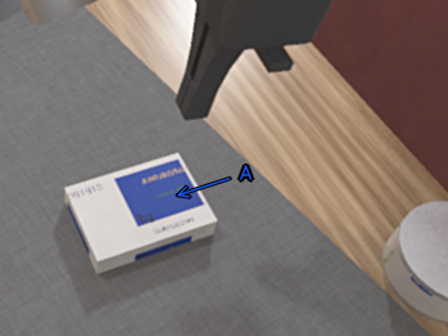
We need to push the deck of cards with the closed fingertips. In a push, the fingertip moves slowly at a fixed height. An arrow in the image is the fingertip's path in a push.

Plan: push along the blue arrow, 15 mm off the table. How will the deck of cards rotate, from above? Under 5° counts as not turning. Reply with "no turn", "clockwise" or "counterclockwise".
no turn
